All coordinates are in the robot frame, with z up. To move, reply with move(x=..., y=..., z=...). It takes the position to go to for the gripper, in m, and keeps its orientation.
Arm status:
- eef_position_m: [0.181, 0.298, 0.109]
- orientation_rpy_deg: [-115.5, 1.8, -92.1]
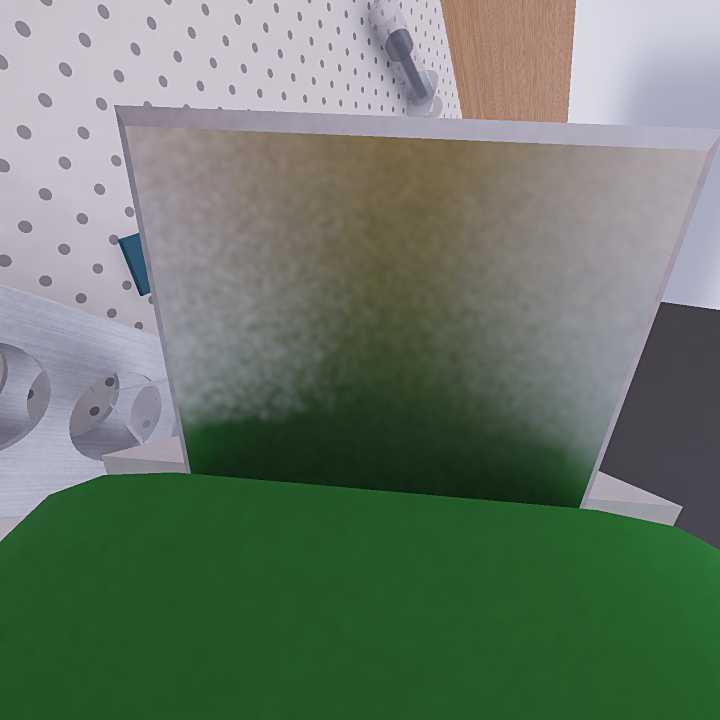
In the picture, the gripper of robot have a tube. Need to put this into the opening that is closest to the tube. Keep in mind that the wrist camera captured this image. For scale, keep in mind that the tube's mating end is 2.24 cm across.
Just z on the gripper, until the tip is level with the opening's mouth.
move(x=0.181, y=0.298, z=0.108)
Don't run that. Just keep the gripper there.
move(x=0.181, y=0.298, z=0.109)
